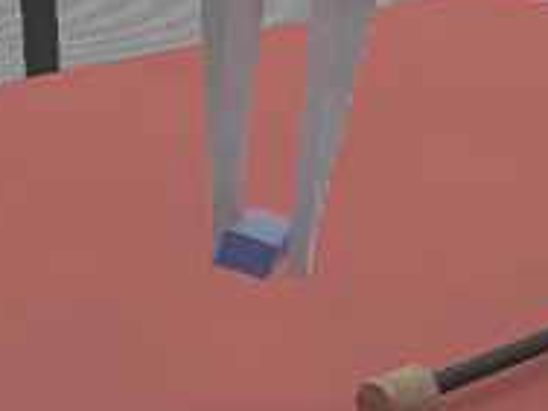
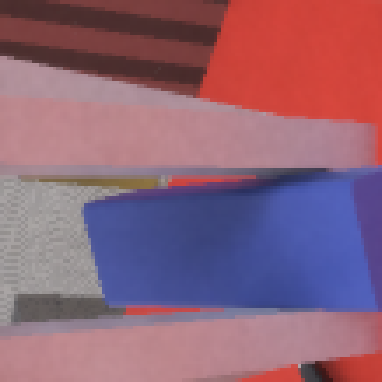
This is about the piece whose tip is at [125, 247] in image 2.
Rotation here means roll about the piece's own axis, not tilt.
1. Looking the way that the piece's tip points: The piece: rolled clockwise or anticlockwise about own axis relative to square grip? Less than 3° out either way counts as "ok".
anticlockwise
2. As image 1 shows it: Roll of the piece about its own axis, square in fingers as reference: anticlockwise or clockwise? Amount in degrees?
13° clockwise
